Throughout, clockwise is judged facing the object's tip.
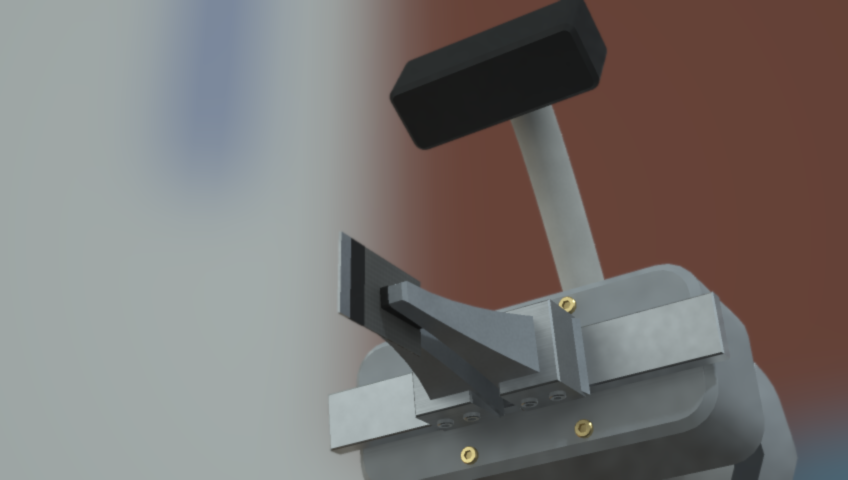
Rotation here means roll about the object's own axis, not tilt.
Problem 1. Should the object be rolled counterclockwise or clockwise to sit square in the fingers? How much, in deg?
5° counterclockwise
